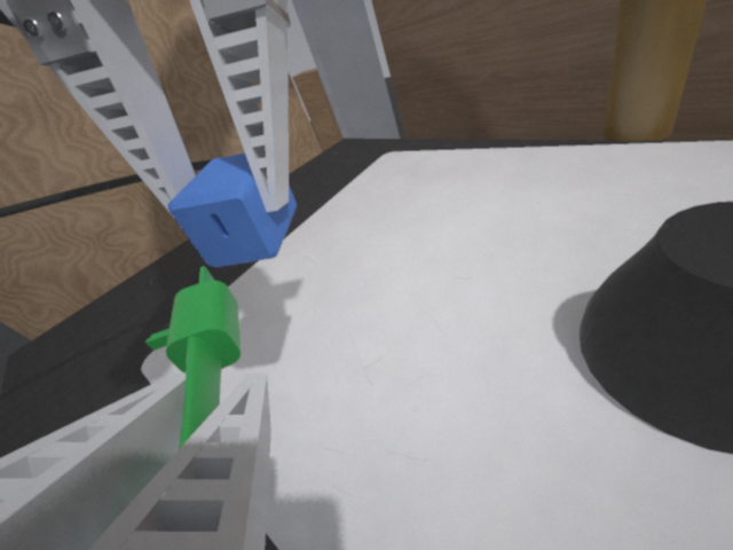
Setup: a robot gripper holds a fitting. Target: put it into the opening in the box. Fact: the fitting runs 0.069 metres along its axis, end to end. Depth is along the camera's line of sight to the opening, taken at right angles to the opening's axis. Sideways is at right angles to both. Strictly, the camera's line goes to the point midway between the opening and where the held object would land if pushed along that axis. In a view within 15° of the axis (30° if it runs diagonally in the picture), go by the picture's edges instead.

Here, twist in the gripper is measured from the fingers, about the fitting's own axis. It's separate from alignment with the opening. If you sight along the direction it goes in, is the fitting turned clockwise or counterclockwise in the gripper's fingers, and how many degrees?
Counterclockwise, 9 degrees
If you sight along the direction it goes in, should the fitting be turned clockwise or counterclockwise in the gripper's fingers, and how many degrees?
Clockwise, 9 degrees
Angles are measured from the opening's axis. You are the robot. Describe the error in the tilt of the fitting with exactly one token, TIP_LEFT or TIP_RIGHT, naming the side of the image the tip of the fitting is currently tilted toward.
TIP_LEFT
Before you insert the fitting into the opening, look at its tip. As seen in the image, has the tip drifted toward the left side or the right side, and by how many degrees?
The left side, 14 degrees
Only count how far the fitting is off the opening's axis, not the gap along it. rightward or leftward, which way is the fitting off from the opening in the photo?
rightward
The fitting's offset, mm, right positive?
5.6 mm
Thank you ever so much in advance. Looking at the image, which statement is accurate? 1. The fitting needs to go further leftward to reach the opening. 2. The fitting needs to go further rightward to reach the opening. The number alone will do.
1
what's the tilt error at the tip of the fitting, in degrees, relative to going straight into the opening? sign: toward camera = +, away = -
-17°
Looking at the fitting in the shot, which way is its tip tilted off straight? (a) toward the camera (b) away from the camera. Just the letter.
b
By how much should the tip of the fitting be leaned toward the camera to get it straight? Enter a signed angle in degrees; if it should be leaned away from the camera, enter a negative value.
17°
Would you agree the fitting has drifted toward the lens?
No
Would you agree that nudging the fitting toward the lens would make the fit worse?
No
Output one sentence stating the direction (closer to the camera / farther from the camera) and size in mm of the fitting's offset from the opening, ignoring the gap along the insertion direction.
The fitting is 3.1 mm farther from the camera.
